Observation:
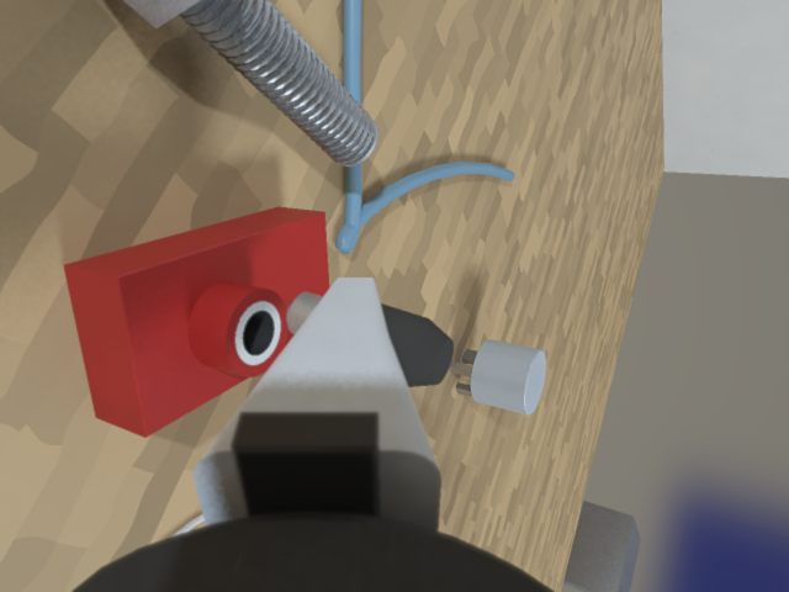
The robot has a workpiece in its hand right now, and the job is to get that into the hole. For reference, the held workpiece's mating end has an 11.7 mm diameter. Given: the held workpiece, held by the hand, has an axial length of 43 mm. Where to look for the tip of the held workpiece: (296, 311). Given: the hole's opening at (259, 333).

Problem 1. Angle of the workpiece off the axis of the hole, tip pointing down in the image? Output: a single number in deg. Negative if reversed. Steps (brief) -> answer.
Tip at (296, 311)
30 mm back along its center line: (395, 345)
If it were straight, that would be at (394, 332)
The difference has a component of 12.4 px down in the image
At about 4.16 px/mm, that's 12.4 / 4.16 = 3.0 mm
Its back end leans asin(3.0 / 30) = 6° that way, so its tip points up in the image
Final answer: -6

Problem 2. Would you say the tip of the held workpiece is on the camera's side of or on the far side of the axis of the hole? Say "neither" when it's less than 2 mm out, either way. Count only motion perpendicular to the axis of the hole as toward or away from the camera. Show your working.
Tip at (296, 311), hole at (259, 333)
Gap along the axis ≈ 6.6 mm
Pushed straight in, it lands at (276, 307)
Its miss has a component of 11.2 px away from the camera
Scale that way ≈ 2.47 px/mm
Offset = 11.2 / 2.47 = 4.5 mm
Final answer: Far side

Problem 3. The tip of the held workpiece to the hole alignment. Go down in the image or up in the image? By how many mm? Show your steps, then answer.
Tip at (296, 311), hole at (259, 333)
Gap along the axis ≈ 6.6 mm
Pushed straight in, it lands at (276, 307)
Its miss has a component of 29.2 px up in the image
Scale that way ≈ 3.79 px/mm
Offset = 29.2 / 3.79 = 7.7 mm
Final answer: 7.7 mm down

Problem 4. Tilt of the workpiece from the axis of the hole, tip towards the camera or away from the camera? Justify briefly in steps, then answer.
If it were straight, the workpiece would be seen about 52° from end-on
It's seen about 58° from end-on
Its back end leans 58 - 52 = 6° away from the camera, so its tip points towards the camera
Final answer: Towards
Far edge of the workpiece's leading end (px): (303, 313)
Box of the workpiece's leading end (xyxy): [286, 296, 305, 326]
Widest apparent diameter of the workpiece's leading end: 31 px
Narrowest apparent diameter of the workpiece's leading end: 17 px
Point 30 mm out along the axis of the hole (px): (354, 356)
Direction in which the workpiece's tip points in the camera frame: [-0.87, -0.27, 0.41]
